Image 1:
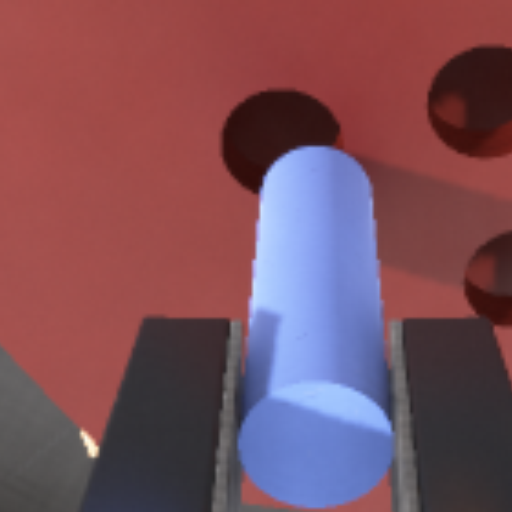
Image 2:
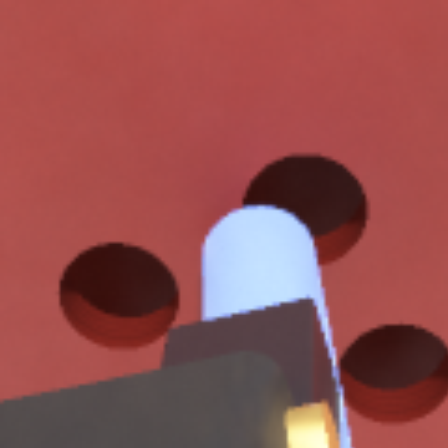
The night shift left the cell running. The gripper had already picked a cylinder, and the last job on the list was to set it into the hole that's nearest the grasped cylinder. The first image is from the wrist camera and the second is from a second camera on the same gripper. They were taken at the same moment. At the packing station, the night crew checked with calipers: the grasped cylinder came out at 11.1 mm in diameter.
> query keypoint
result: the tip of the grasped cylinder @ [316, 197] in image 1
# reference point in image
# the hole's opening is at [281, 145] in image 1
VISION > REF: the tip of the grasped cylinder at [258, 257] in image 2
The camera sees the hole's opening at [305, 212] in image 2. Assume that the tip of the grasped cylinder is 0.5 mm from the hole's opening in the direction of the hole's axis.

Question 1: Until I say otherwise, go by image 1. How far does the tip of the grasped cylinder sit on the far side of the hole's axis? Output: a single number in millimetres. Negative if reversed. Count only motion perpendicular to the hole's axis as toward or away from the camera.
5.4
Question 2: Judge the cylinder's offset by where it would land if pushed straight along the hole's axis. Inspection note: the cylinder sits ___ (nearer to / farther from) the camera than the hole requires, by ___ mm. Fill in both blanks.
Farther from, 5.4 mm
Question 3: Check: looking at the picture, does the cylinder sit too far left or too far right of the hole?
Too far right
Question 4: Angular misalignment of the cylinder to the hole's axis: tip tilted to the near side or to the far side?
Far side
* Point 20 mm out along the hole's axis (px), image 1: [276, 245]
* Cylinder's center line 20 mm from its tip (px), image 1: [316, 290]
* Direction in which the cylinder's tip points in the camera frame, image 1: [0.00, -0.30, 0.95]
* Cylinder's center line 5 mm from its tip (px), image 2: [261, 281]
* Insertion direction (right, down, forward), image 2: [0.00, -0.36, 0.93]
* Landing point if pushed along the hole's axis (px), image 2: [259, 255]
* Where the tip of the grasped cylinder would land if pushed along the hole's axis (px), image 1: [316, 194]
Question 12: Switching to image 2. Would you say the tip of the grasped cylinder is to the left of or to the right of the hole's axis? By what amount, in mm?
4.4 mm left
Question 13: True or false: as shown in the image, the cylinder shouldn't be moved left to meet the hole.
True
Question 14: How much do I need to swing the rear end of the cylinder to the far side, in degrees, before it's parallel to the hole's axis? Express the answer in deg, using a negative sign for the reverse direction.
1
